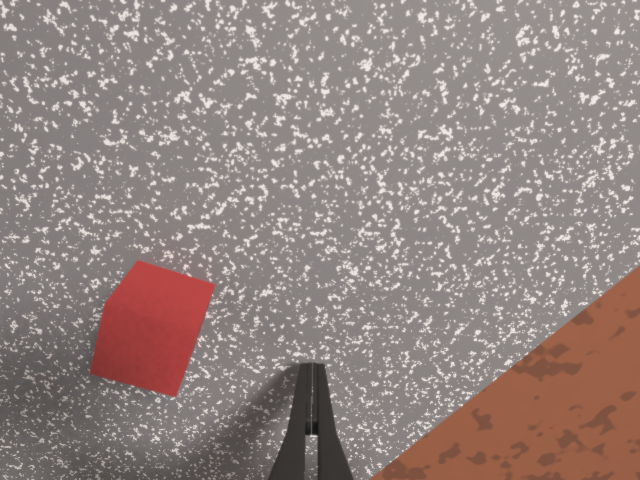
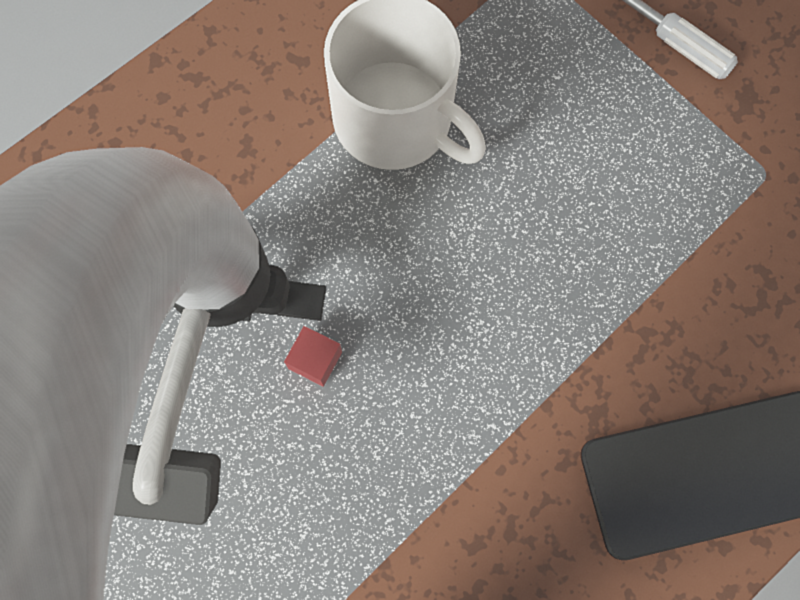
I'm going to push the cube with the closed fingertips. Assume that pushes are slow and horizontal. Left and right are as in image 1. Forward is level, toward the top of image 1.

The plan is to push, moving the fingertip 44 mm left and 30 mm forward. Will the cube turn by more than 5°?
Yes.

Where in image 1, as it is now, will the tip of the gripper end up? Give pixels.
[176, 298]

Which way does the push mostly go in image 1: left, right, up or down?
left

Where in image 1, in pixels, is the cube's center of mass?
[156, 326]

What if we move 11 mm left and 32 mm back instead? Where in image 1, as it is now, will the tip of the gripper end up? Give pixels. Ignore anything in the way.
[284, 435]

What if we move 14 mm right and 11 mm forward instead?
[352, 343]
